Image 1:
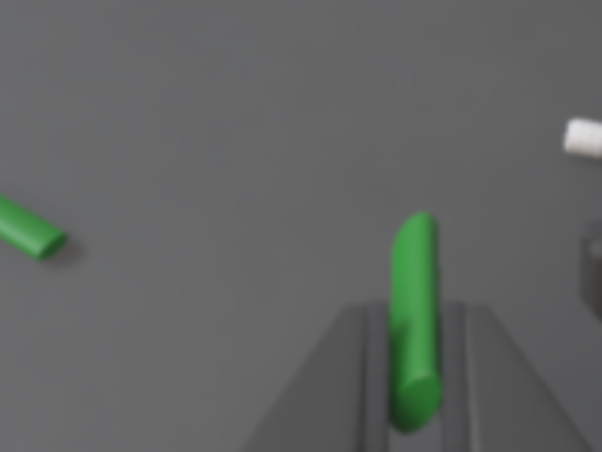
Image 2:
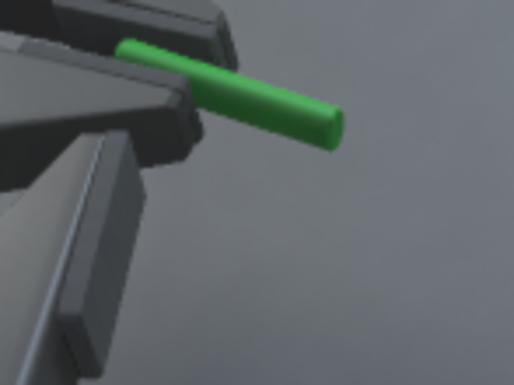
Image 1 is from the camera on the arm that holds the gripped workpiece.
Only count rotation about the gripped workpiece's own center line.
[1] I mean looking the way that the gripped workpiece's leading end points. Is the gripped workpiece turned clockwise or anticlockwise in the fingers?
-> Clockwise
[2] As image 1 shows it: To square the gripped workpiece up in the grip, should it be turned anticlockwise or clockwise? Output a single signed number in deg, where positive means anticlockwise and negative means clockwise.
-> 19
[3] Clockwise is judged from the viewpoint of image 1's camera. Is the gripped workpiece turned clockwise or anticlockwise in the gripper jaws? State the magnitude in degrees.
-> 19° clockwise
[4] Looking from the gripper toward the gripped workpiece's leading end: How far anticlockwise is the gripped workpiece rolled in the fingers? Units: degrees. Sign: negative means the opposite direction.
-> -19
